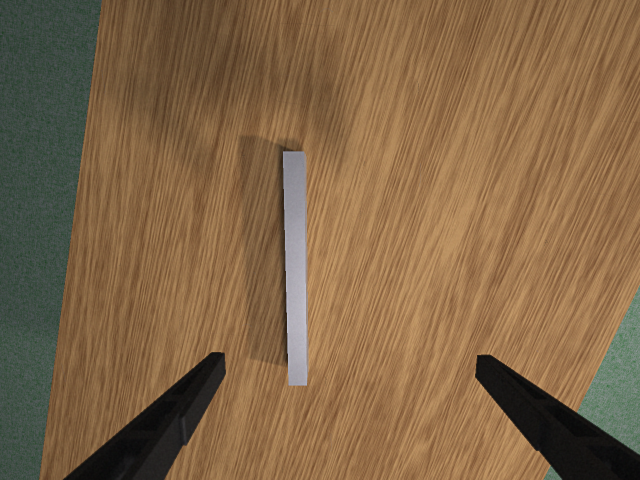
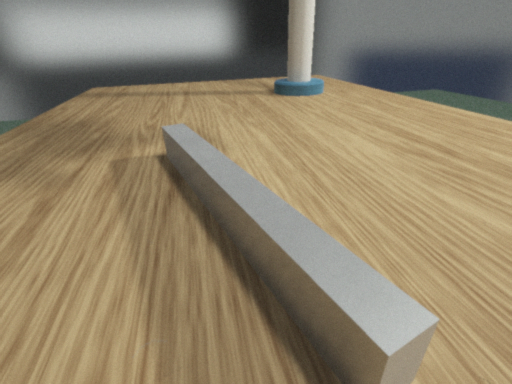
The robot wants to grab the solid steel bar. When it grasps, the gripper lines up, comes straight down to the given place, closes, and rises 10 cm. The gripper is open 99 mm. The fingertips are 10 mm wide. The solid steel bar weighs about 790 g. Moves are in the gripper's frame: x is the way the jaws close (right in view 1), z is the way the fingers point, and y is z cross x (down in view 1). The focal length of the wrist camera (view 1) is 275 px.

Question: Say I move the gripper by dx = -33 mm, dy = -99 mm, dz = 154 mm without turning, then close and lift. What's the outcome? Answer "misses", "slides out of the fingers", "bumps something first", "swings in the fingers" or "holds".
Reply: swings in the fingers

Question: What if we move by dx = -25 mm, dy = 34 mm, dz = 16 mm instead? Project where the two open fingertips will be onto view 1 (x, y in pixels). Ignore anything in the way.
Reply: (188, 408) and (396, 411)

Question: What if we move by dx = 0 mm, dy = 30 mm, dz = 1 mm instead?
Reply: (230, 427) and (468, 430)

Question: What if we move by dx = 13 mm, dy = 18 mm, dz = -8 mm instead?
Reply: (254, 418) and (517, 422)

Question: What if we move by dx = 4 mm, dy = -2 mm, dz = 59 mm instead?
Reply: (266, 300) and (429, 301)

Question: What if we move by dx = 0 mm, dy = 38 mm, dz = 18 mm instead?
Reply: (243, 413) and (448, 416)

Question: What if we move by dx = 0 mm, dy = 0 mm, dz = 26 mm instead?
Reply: (244, 331) and (446, 332)

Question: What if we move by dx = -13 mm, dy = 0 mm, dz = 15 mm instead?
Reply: (208, 343) and (427, 345)

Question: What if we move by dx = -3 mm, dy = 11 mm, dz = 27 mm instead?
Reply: (240, 351) and (438, 353)
